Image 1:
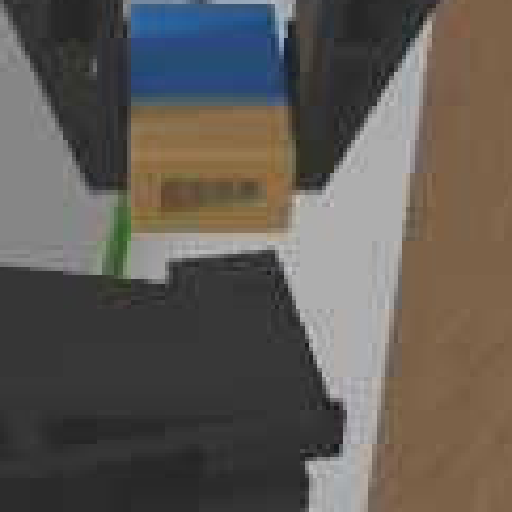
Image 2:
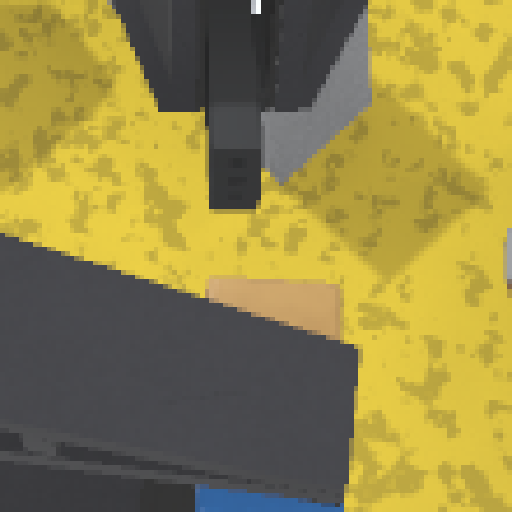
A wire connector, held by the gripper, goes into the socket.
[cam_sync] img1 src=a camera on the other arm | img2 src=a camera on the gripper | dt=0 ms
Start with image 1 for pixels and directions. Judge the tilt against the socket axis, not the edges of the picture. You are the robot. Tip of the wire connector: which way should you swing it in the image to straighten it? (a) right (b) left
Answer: a

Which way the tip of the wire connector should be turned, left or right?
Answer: It should be turned to the right.

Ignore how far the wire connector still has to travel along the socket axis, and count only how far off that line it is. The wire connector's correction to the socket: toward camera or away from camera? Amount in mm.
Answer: Away from camera, 3.8 mm.

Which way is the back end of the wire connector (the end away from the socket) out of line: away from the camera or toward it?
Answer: Toward it

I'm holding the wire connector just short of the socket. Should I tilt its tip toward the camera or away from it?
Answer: Toward the camera.

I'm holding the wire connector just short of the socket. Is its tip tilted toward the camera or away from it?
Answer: Away from the camera.
